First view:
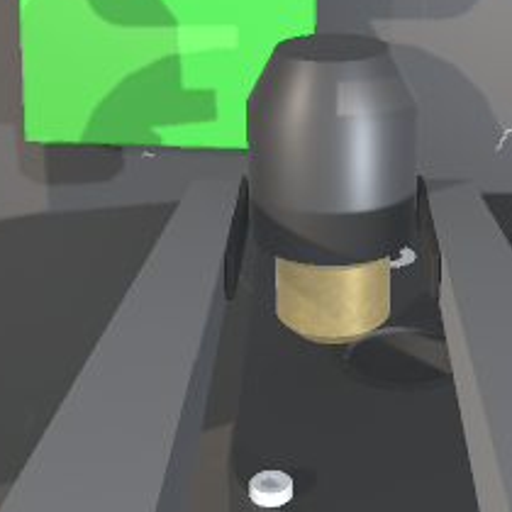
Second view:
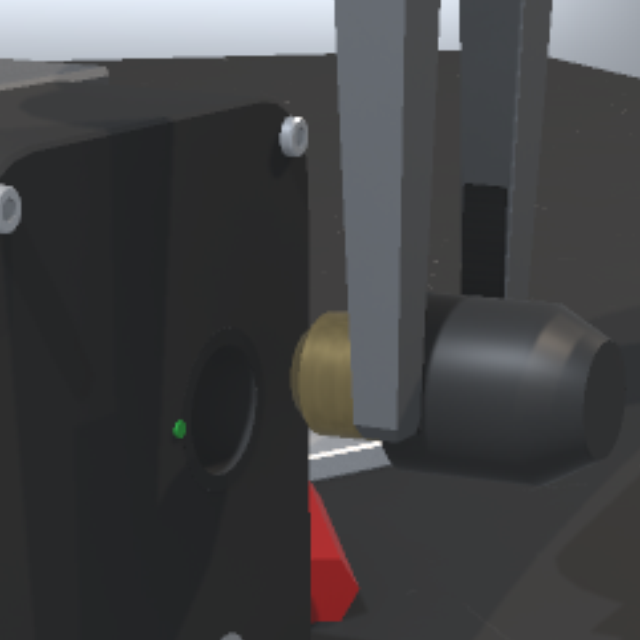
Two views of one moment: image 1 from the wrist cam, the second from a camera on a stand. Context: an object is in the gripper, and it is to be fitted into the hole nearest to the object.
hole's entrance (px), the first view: (403, 354)
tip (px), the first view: (333, 323)
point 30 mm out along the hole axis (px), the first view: (407, 152)
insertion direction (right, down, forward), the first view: [0.00, 0.96, 0.29]
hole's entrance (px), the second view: (224, 409)
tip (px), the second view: (311, 372)
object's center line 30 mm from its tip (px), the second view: (536, 393)
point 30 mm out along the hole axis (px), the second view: (450, 438)
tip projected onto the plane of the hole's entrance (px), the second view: (263, 366)
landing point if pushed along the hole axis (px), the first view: (333, 367)
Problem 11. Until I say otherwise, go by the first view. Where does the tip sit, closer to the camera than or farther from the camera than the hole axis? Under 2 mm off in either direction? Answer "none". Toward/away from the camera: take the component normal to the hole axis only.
closer
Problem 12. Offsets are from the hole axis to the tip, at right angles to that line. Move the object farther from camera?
Yes
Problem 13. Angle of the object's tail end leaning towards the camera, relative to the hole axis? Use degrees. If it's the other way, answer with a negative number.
1
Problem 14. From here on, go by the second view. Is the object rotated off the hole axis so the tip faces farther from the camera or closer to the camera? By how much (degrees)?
0 deg
